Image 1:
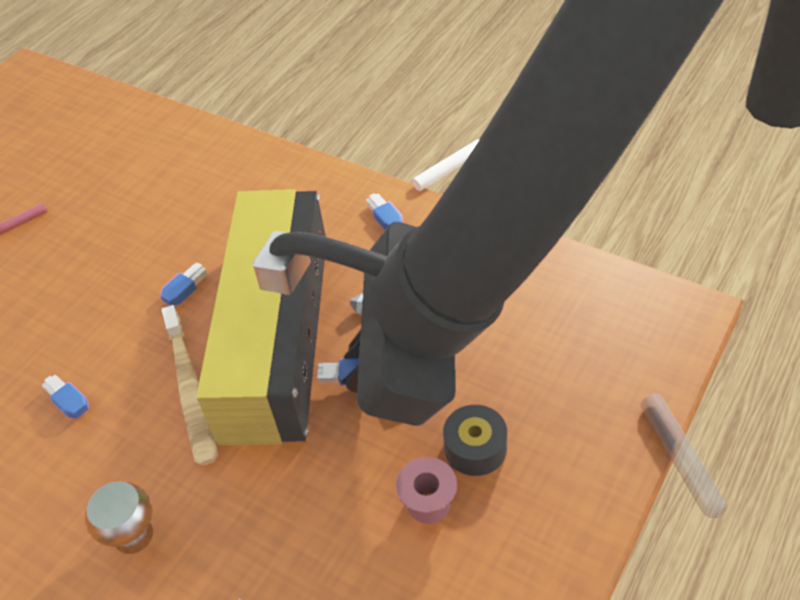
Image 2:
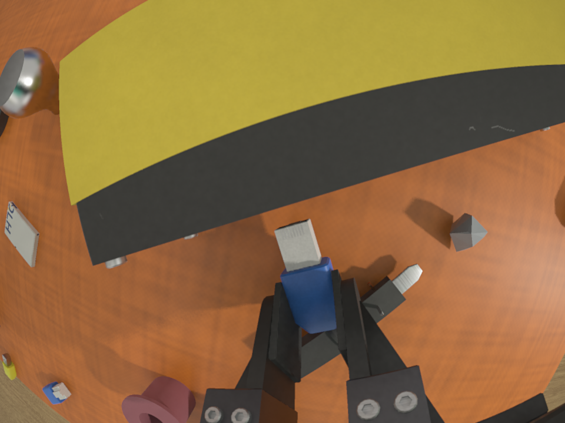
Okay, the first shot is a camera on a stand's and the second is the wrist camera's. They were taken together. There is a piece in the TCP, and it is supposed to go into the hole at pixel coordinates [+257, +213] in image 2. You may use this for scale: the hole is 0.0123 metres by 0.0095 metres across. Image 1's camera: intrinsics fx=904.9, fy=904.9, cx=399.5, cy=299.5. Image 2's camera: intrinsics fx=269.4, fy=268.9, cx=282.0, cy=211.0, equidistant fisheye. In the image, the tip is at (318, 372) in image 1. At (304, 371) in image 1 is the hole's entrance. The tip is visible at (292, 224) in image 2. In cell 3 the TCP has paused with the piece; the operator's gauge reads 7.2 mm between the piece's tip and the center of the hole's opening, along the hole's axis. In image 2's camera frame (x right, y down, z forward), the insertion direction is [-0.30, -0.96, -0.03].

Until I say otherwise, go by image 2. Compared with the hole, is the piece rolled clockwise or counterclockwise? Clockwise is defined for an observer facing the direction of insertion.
Counterclockwise
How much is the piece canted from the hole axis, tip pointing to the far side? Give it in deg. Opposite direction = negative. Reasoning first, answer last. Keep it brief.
Tip at (292, 224)
30 mm back along its center line: (316, 303)
If it were straight, that would be at (316, 303)
The difference has a component of 0.0 px to the far side
At about 1.06 px/mm, that's 0.0 / 1.06 = 0.0 mm
Its back end leans asin(0.0 / 30) = 0° that way
Answer: 0
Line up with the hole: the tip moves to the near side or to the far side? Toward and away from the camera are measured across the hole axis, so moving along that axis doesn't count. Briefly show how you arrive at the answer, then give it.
Image 2: tip at (292, 224), hole at (257, 213)
Image 1: tip at (318, 372), hole at (304, 371)
Let g be the gap along the axis, d the offset away from image 2's camera, and s the offset to the right in image 2
s ≈ 9.3 mm
In image 2 it looks 7.1 mm out along the axis: 1.0 g - 0.01 d = 7.1
In image 1 it looks 1.4 mm across the axis (down is positive): 0.69 d - 0.72 s = 1.4
Solving: g = 7.2 mm, d = 11.7 mm
Answer: Near side
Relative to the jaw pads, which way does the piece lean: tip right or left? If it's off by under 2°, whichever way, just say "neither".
neither
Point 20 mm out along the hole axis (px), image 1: (333, 370)
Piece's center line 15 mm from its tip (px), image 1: (339, 372)
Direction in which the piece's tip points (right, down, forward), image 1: [-1.00, 0.03, 0.08]
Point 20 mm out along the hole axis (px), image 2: (278, 276)
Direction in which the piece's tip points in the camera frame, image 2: [-0.30, -0.96, -0.03]
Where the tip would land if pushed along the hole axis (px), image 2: (286, 204)
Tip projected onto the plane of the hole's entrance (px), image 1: (308, 373)
